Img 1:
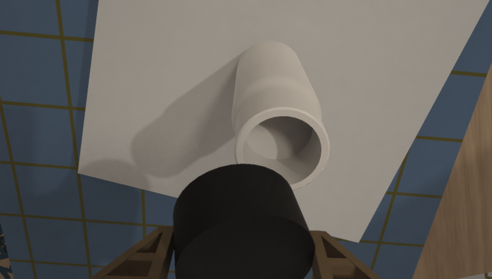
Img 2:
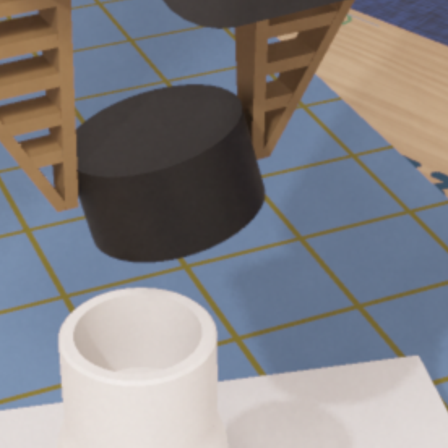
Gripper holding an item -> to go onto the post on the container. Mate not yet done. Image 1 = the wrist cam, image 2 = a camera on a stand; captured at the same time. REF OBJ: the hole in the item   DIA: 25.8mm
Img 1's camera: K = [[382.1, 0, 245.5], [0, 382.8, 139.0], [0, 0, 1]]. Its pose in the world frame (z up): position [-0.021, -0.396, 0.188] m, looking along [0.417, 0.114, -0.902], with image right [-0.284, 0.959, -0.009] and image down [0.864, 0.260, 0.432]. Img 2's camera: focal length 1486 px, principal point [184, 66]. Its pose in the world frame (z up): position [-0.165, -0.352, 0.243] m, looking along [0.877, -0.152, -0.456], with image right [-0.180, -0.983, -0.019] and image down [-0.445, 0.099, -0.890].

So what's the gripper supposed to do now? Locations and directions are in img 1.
Tilt the item's tail end 11° left and 9° to the near side, pivoting on its leading end. Shift the item 12 mm right and 8 mm to the near side. Then slide it straight on.
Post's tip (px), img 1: [282, 152]
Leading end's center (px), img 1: [235, 211]
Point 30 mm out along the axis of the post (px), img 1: [294, 228]
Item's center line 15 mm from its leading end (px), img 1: [246, 264]
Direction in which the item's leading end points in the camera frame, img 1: [-0.18, -0.56, 0.81]
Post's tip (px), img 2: [137, 332]
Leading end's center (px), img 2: [178, 212]
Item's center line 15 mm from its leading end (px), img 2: [153, 130]
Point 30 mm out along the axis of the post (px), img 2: [130, 166]
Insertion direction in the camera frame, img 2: [0.02, 0.89, 0.46]
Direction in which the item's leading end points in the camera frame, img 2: [0.26, 0.88, 0.40]
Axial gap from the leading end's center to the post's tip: 14 mm
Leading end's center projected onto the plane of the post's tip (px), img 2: [180, 284]
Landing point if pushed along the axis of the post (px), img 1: [236, 180]
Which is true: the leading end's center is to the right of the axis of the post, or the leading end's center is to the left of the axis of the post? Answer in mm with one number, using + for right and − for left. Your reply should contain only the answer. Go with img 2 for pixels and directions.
7
